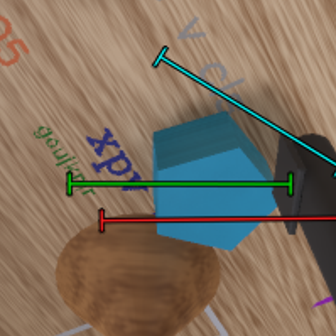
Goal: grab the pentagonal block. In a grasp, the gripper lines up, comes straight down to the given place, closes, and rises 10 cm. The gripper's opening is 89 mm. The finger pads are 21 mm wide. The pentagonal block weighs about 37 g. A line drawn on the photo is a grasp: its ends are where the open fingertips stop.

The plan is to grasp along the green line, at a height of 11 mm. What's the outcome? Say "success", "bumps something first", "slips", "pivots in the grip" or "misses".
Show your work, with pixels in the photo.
Open fingertips: (69, 183) and (290, 184)
Way in: clear.
The fingers overlap it by 14 mm from their tips.
Width at the pads: 47 mm
Once gripped, the pads press on it head-on.
Weight: about 37 g
Center of mass: (208, 181), 3 mm horizontally from the middle of where it's gripped
The pads can hold that.
Answer: success
